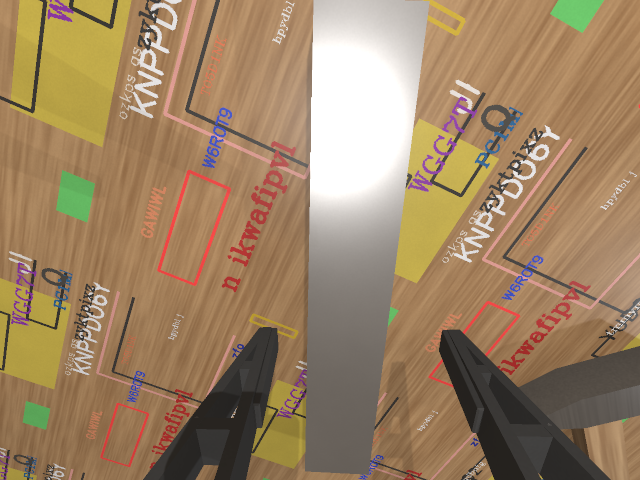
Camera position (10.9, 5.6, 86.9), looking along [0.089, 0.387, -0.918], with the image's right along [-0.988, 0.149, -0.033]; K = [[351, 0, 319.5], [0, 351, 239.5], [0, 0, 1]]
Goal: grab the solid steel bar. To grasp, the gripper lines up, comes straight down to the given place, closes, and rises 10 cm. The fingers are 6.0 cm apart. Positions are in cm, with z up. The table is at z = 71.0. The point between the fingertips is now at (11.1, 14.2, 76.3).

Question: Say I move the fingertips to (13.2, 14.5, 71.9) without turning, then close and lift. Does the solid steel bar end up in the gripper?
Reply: No
